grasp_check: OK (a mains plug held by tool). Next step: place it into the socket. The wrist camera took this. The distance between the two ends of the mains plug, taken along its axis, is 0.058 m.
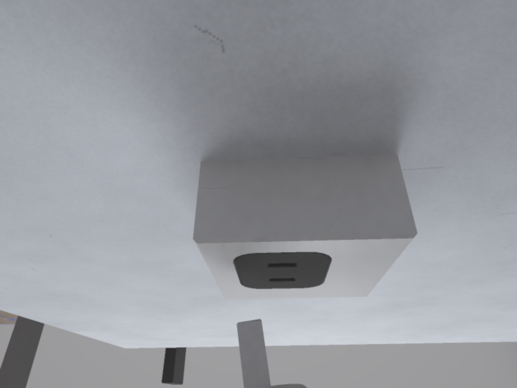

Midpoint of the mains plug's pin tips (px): (249, 321)
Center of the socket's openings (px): (282, 273)
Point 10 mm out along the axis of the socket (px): (283, 310)
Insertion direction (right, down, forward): [0.00, -0.86, 0.51]
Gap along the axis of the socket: 12.0 mm
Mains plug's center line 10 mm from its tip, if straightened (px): (249, 363)
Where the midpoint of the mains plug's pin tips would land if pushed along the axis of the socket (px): (250, 277)
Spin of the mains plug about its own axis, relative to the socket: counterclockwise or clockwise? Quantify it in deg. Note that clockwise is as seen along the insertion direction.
2.2° clockwise
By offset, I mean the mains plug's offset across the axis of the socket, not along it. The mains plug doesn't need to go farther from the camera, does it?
No, it doesn't.
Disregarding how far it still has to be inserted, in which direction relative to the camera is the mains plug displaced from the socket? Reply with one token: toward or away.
away
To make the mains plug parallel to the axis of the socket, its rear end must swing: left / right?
Left
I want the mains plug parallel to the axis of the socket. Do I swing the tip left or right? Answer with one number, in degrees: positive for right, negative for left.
8.1
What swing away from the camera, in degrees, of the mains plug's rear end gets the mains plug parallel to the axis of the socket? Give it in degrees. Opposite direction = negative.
-8.4
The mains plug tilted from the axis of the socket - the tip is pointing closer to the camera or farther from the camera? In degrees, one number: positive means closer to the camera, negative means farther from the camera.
8.4
